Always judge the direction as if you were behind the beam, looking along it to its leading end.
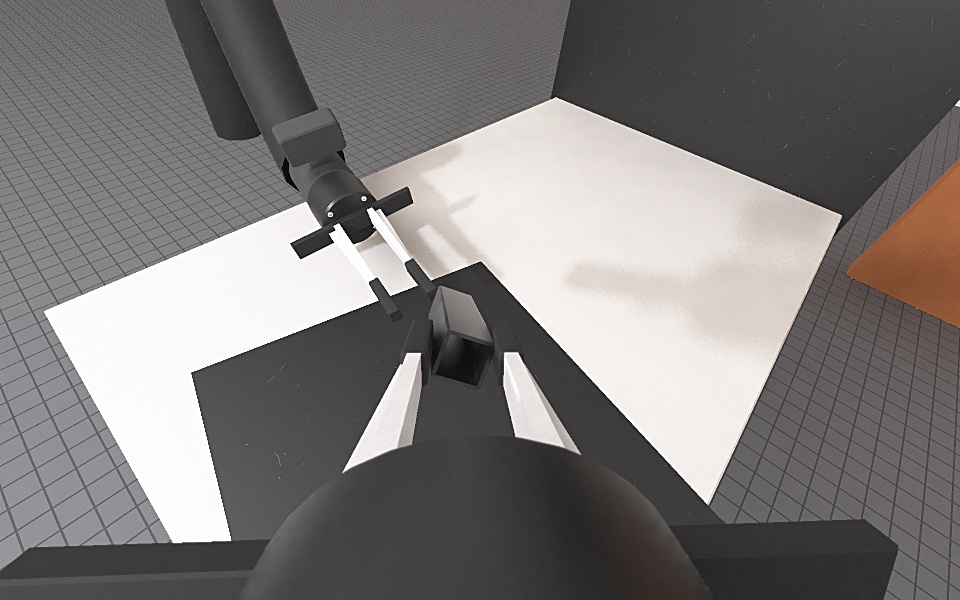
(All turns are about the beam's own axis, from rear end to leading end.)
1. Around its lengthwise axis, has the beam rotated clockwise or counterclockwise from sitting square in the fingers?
clockwise
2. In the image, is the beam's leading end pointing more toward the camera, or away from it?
away
